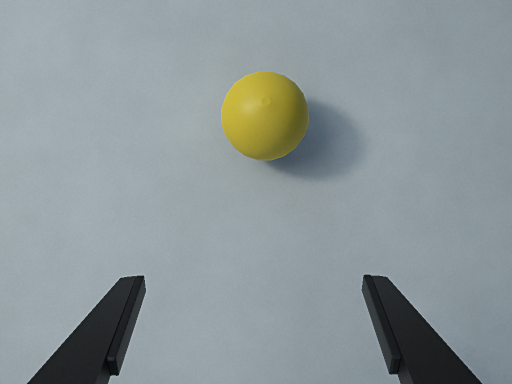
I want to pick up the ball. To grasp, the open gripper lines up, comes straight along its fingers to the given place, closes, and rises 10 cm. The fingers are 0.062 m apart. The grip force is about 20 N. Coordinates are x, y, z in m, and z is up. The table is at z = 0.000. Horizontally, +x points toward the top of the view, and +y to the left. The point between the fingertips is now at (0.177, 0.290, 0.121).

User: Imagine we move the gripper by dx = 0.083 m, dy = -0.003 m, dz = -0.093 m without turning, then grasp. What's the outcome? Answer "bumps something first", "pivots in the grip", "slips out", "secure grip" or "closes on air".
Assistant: secure grip

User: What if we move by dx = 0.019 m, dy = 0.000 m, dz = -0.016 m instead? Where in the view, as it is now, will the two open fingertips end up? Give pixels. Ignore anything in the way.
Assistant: (158, 221) and (349, 220)

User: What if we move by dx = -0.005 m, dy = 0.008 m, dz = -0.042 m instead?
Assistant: (150, 293) and (316, 292)
